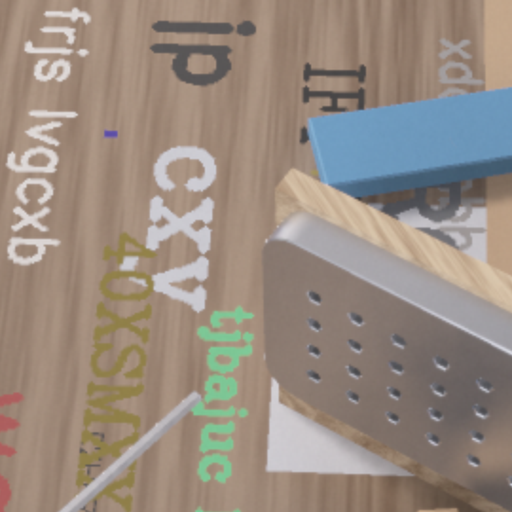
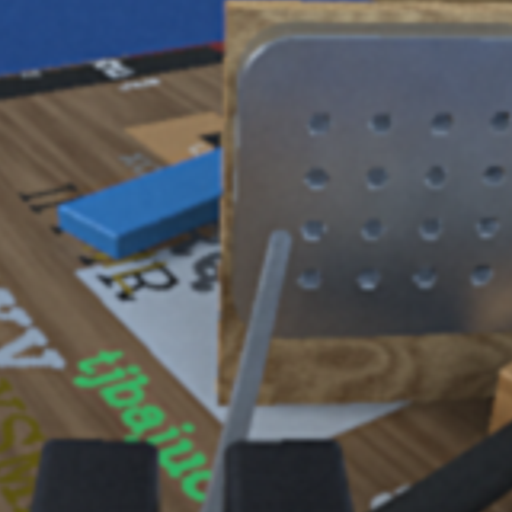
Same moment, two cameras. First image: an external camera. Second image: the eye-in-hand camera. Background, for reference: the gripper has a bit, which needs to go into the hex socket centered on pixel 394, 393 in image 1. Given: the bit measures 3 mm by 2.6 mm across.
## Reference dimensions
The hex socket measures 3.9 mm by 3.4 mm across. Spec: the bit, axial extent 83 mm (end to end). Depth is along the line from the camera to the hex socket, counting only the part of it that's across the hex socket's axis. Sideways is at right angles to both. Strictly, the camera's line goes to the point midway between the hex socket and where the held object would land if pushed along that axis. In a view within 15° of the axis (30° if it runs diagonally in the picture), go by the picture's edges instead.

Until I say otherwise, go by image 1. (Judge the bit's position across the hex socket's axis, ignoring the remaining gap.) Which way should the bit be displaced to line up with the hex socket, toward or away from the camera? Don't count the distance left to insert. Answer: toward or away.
away

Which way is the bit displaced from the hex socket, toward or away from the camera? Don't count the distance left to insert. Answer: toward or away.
toward

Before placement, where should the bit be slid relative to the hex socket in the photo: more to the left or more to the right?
It should be slid more to the right.

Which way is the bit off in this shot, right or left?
It's off to the left.

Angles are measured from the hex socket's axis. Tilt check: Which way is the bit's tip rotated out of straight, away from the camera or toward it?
The tip is rotated 6° toward the camera.

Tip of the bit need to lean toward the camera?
No

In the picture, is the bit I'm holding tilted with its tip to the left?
No

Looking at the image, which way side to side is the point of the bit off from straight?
Right
